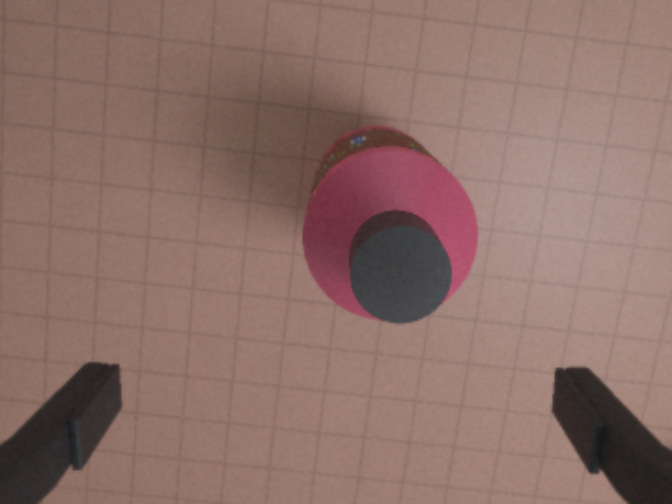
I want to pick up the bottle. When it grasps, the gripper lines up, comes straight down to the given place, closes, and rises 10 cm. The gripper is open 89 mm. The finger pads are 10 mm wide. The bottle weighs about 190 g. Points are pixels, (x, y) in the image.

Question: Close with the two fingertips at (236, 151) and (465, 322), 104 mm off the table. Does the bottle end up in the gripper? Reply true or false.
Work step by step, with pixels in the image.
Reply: Way in: clear.
The fingers overlap it by 22 mm from their tips.
Width at the pads: 30 mm
Once gripped, the pads press on it about 25° from head-on.
Weight: about 190 g
Center of mass: (383, 213), 4 mm horizontally from the middle of where it's gripped
The pads can hold that.
Answer: true
